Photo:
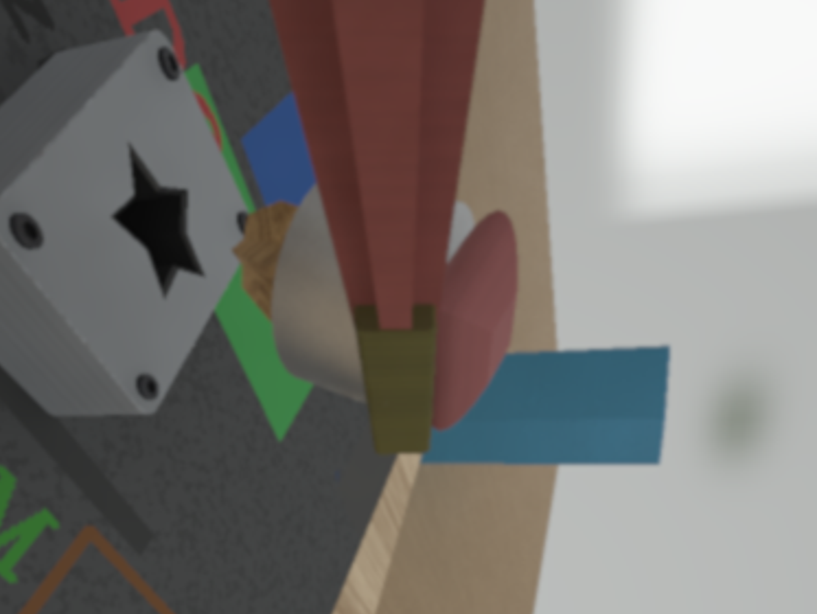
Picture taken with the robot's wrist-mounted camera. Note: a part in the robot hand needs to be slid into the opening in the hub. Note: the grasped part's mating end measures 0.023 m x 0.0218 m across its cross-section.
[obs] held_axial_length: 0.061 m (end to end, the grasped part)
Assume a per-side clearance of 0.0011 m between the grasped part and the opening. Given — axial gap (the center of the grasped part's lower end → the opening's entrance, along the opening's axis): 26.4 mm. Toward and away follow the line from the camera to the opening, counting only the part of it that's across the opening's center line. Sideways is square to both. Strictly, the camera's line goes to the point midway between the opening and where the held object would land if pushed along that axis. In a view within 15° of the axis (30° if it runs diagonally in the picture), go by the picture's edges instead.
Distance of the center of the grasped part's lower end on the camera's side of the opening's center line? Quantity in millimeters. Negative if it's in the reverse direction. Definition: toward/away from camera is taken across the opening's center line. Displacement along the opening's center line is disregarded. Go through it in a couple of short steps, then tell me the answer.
Leading end at [251, 253], opening at [162, 227]
Gap along the axis ≈ 26.4 mm
Pushed straight in, it lands at [154, 263]
Its miss has a component of 18.2 px toward the camera
Scale that way ≈ 2.75 px/mm
Offset = 18.2 / 2.75 = 6.6 mm
Final answer: 6.6
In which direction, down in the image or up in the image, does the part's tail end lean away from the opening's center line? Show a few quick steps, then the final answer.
Leading end at [251, 253]
50 mm back along its center line: [454, 322]
If it were straight, that would be at [465, 231]
The difference has a component of 88.6 px down in the image
At about 5.58 px/mm, that's 88.6 / 5.58 = 15.9 mm
Its tail end leans asin(15.9 / 50) = 19° that way, so its leading end points up in the image
Final answer: down
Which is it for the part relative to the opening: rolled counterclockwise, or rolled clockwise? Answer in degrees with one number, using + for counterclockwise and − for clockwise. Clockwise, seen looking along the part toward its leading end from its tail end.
0
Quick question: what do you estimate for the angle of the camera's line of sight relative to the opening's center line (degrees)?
52°
